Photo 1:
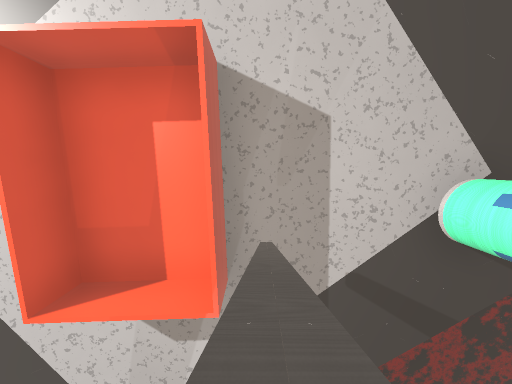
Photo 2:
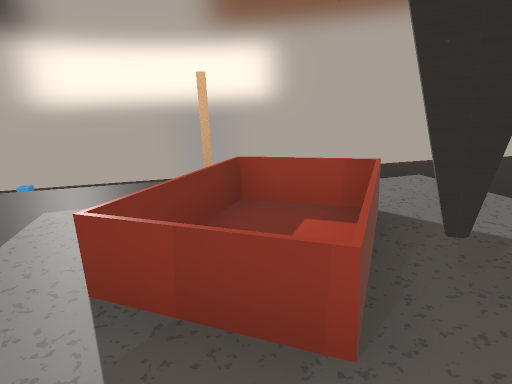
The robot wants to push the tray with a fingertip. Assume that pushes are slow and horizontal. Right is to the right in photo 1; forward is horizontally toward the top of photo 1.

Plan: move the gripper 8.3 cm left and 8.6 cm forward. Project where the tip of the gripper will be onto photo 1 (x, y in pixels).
(154, 139)

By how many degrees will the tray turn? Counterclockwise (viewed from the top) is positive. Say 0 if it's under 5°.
20
